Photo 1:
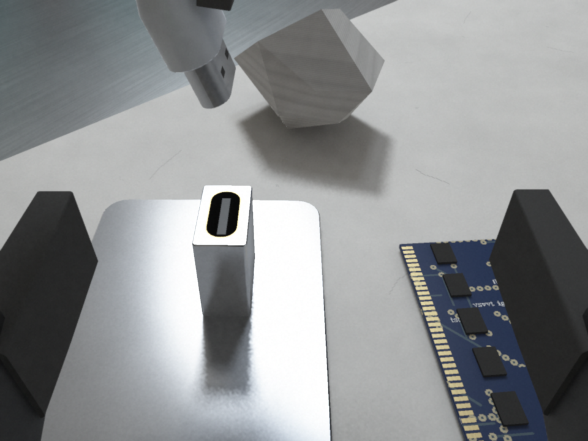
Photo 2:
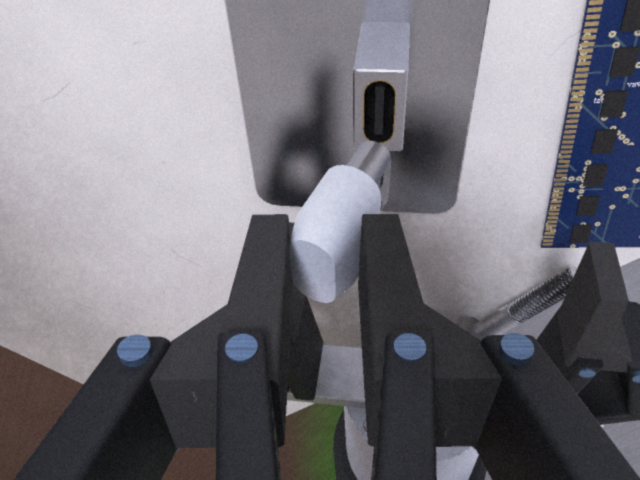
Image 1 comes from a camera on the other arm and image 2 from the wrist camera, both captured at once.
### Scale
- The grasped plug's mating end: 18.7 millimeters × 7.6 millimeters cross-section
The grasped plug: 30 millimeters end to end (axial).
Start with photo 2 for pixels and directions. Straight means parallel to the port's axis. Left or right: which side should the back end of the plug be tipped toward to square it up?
Right

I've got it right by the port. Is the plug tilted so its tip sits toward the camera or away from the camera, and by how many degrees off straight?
Tip toward the camera, 5.4°

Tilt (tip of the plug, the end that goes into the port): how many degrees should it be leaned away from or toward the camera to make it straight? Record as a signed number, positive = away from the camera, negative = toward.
5.4°

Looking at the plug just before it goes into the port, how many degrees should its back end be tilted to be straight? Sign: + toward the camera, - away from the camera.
+5.4°

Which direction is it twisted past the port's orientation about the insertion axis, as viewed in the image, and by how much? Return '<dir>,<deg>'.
clockwise,2.0

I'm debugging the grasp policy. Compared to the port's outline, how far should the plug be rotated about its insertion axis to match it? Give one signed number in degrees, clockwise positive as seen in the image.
-2.0°

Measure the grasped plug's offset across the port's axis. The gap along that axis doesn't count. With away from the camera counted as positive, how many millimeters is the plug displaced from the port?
-6.5 mm

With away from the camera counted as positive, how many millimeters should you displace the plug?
6.5 mm

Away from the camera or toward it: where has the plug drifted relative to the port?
Toward it
